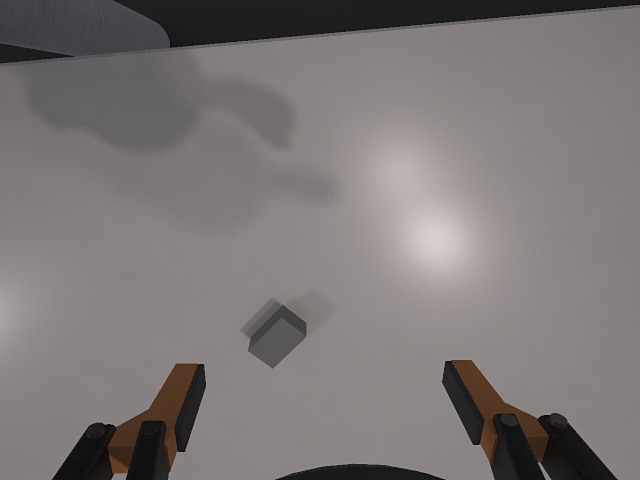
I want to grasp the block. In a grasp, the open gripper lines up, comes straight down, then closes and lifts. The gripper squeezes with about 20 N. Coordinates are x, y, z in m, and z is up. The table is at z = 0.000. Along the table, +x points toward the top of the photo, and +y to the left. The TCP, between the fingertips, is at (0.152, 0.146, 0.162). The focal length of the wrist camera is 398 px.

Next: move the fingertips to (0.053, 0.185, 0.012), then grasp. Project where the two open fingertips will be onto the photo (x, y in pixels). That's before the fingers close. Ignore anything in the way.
(210, 354) and (320, 353)

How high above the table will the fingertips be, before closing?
0.012 m

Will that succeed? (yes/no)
no
